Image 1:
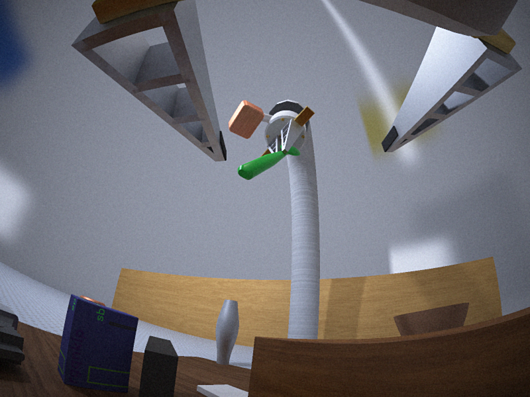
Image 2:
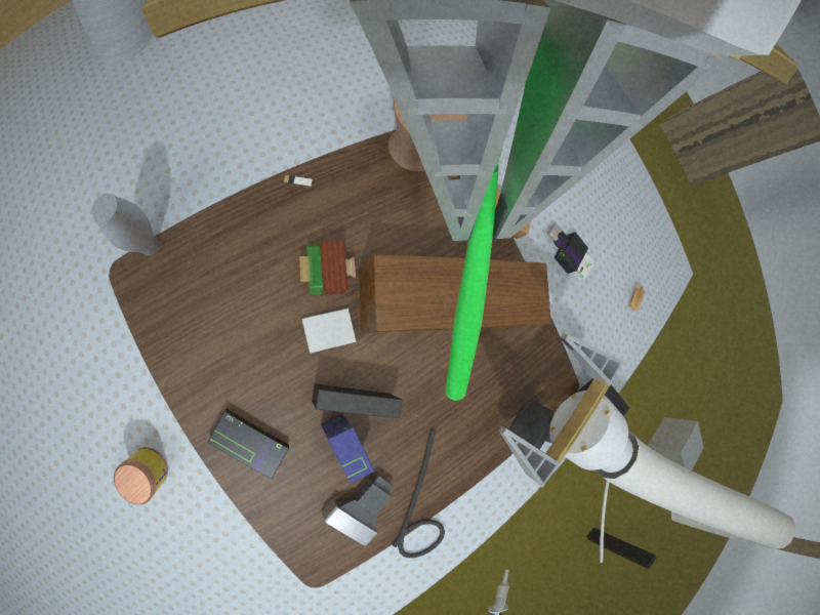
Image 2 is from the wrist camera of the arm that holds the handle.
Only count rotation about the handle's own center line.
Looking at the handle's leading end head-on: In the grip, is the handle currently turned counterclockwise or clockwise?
counterclockwise
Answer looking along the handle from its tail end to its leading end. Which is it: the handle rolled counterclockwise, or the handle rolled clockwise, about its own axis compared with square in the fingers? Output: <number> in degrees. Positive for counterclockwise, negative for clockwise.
-17
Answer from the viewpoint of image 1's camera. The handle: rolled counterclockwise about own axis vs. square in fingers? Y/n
yes
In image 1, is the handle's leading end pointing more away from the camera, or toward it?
toward
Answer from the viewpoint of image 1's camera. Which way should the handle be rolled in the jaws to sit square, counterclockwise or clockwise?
clockwise
